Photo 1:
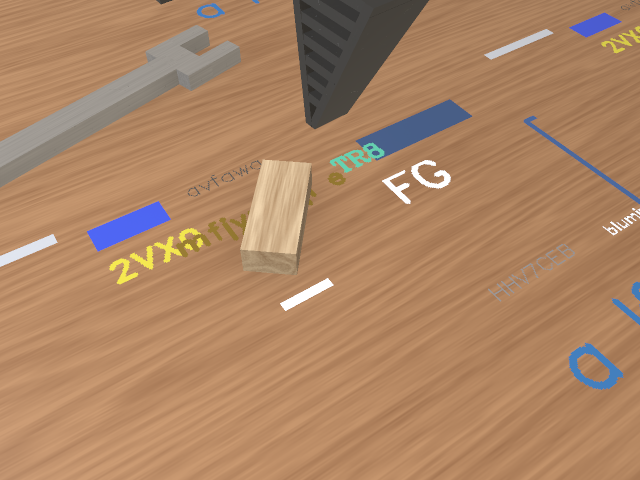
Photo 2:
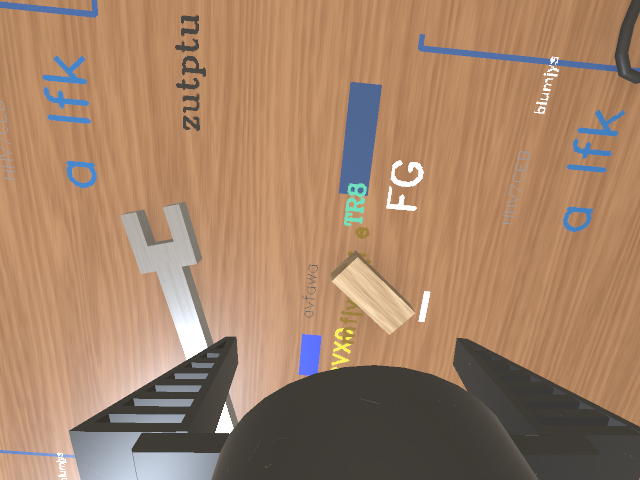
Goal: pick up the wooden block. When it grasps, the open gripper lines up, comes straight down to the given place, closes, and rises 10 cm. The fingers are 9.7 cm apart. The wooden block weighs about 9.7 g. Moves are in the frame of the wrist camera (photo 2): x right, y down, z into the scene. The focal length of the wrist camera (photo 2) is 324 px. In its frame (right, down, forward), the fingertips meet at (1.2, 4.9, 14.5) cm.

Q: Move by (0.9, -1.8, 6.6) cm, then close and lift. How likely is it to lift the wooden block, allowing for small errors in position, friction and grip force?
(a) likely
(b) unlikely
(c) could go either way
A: a

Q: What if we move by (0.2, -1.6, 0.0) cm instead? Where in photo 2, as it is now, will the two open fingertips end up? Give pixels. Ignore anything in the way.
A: (241, 313) and (459, 315)

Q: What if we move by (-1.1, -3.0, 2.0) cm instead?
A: (226, 277) and (417, 278)
